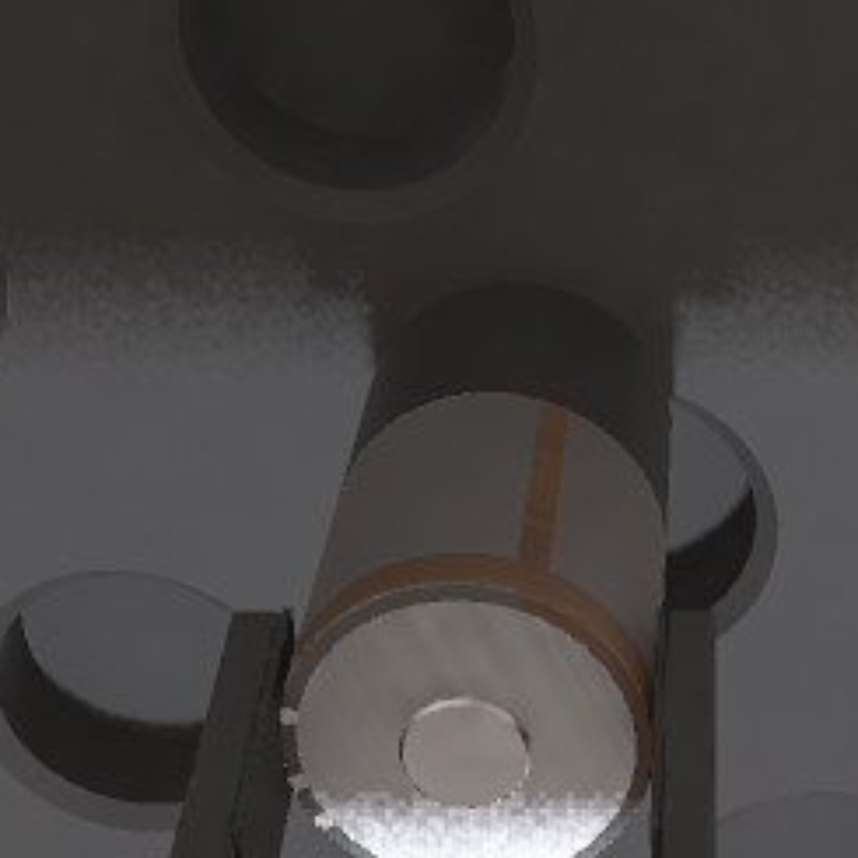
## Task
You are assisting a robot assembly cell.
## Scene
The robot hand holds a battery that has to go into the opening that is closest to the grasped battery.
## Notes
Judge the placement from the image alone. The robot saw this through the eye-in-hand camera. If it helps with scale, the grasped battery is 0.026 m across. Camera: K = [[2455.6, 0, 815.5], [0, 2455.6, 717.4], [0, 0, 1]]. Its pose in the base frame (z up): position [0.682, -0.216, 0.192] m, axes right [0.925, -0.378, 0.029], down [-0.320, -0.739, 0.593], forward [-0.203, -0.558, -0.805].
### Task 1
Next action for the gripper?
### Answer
Tilt the battery's tail end 3° away from the camera, pivoting on its leading end. Shift the battery 9 mm right and 14 mm away from the camera. Then push it straight in.

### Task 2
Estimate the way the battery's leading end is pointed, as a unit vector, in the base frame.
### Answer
[-0.02, -0.05, -1.00]

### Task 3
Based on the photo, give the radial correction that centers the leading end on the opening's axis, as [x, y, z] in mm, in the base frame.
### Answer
[0.5, -16.3, 0.0]

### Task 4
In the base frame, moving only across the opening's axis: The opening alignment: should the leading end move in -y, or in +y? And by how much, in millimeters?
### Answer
-y, 16 mm

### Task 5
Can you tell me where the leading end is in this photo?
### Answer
(520, 420)

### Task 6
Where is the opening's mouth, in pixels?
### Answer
(608, 531)

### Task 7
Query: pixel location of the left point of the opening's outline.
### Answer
(460, 514)

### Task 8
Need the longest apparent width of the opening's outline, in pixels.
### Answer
296 px

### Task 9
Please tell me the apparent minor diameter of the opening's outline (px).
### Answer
249 px

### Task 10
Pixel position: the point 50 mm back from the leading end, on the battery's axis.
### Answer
(466, 746)

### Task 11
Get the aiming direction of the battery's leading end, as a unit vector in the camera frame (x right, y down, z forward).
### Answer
[-0.03, -0.55, 0.83]

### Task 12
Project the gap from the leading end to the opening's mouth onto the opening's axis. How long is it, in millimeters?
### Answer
6 mm

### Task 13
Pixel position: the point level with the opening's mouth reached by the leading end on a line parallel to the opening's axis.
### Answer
(525, 388)

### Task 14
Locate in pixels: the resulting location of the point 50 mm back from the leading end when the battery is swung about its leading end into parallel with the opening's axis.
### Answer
(472, 775)
